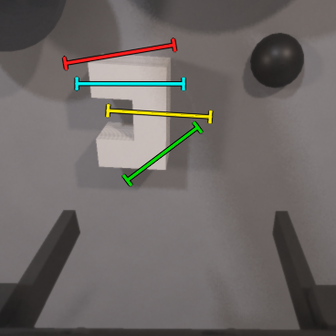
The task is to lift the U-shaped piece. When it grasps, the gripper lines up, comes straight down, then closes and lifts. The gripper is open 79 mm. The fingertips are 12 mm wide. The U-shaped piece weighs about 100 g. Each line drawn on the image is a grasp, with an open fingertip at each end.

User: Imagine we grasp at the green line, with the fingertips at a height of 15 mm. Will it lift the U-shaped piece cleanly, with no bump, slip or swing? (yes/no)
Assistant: no
